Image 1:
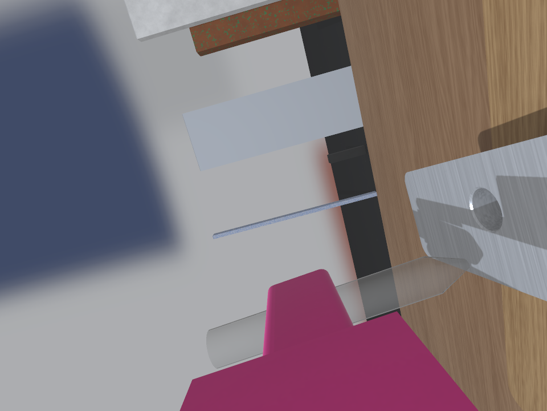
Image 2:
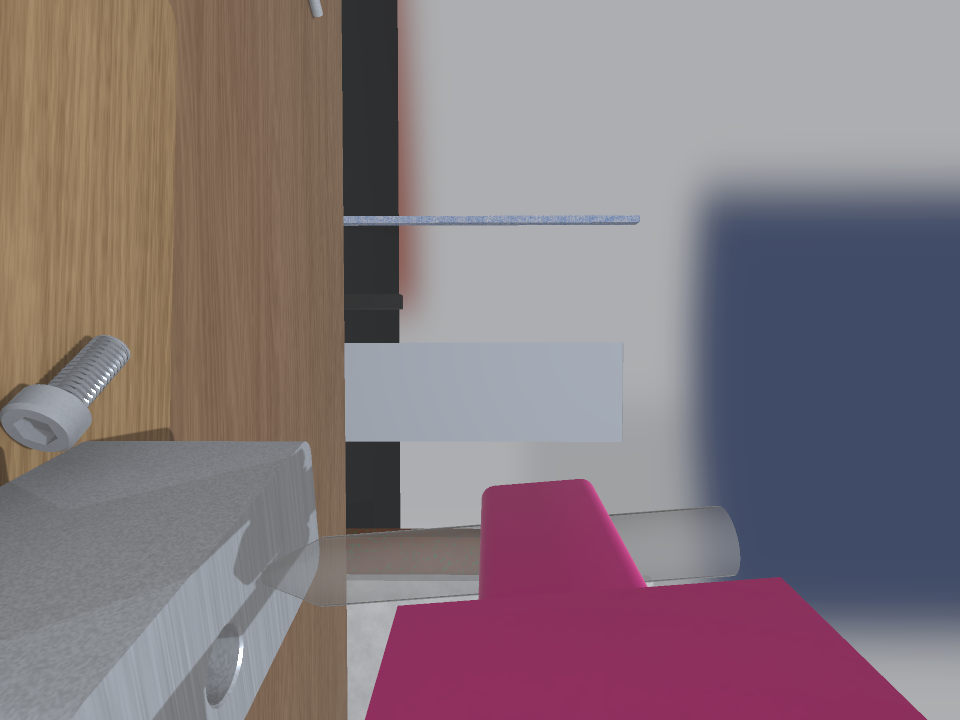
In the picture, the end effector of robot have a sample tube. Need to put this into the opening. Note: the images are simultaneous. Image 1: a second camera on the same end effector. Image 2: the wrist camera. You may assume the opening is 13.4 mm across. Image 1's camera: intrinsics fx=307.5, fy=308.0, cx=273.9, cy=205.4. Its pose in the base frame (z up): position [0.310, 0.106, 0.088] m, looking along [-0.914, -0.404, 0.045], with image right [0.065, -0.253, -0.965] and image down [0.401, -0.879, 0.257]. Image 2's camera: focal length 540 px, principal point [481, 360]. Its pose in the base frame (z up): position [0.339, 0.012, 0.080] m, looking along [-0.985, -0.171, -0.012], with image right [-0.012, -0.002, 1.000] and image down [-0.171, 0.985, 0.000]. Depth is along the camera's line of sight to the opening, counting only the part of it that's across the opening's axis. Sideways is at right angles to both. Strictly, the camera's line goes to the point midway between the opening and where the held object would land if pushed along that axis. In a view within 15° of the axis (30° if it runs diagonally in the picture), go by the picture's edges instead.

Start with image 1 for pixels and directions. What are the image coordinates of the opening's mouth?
[484, 210]
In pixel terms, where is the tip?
[466, 263]
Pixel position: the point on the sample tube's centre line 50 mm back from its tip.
[317, 313]
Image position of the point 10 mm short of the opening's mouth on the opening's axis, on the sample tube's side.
[452, 218]
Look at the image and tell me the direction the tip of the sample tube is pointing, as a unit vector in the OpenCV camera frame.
[0.94, -0.34, -0.05]
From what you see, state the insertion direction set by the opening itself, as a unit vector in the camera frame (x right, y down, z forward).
[0.97, -0.26, -0.04]
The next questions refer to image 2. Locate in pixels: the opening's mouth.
[225, 663]
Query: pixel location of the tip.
[264, 575]
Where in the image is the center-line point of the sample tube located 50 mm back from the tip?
[528, 555]
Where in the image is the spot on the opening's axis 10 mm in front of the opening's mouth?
[278, 663]
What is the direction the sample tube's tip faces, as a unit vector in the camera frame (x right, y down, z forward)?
[-1.00, 0.08, 0.02]
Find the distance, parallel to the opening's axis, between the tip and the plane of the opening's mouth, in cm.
0.71 cm
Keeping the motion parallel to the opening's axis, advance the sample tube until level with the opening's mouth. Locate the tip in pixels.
[227, 575]
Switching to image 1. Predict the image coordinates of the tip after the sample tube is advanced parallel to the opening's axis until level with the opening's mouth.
[488, 257]
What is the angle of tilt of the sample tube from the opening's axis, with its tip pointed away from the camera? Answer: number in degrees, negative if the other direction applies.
-2
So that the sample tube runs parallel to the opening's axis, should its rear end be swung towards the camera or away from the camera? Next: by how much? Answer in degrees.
towards, 2 degrees
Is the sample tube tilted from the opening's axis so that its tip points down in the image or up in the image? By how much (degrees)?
up, 5 degrees
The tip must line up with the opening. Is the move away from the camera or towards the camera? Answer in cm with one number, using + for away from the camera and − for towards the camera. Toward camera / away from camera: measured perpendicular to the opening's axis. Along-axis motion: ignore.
-0.83
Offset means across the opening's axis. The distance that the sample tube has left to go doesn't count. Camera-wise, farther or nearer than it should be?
Farther
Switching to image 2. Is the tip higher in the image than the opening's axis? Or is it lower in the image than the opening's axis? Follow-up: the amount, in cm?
higher, 1.50 cm
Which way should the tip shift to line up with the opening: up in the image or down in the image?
down
